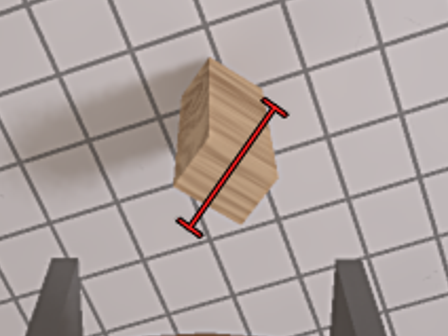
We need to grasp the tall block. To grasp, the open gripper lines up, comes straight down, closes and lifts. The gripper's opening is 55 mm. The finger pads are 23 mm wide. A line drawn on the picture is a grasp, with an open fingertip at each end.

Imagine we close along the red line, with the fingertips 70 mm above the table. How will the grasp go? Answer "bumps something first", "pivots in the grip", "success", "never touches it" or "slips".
success
